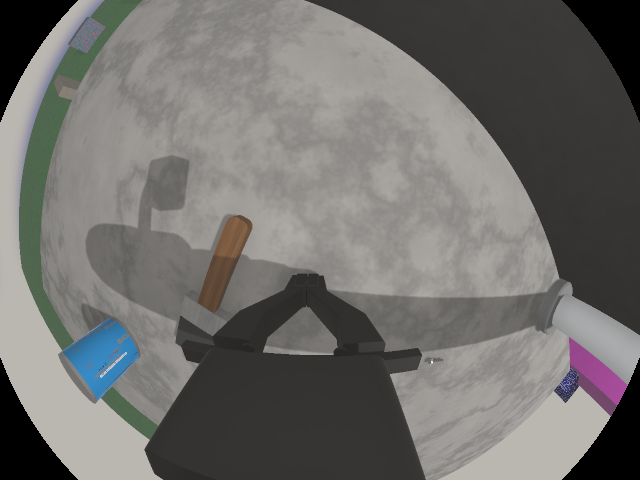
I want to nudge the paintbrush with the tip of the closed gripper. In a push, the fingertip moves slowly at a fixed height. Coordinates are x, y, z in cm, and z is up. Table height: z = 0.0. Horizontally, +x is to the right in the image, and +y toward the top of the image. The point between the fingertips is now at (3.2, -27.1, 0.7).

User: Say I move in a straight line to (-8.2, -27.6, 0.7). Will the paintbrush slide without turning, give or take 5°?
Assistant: No.

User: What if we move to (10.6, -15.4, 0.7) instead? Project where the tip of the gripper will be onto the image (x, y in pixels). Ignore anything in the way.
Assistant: (405, 132)
